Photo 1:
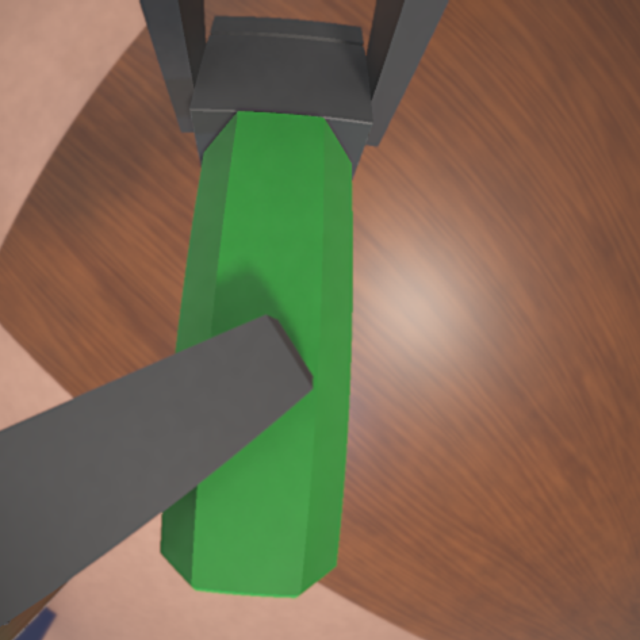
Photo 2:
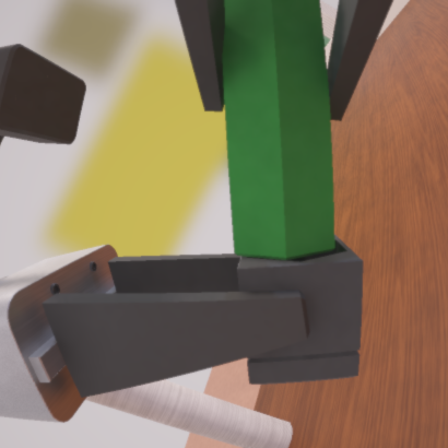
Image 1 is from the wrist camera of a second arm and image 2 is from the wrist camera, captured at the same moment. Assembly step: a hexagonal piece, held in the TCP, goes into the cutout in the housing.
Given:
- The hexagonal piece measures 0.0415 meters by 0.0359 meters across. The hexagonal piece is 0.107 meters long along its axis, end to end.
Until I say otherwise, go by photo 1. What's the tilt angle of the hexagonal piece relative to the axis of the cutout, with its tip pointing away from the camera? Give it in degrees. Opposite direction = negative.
-1
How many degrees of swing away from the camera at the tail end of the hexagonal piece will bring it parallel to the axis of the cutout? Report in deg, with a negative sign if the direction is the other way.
-1
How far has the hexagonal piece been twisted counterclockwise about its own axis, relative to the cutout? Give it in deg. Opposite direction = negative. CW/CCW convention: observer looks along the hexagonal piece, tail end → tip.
0
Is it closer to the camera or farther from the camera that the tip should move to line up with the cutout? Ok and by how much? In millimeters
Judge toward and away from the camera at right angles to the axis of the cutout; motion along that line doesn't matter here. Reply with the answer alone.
4.6 mm farther
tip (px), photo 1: x=278, y=152
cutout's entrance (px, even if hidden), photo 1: x=277, y=161
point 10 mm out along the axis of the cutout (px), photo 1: x=275, y=189
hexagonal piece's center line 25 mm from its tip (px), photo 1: x=272, y=231
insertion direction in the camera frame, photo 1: [0.08, -0.97, 0.24]
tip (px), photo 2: x=283, y=247
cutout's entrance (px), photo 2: x=295, y=247
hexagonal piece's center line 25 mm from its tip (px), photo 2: x=280, y=182
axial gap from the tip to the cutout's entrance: 0.5 mm
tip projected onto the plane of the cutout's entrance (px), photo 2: x=283, y=248
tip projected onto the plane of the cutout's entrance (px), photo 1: x=278, y=151
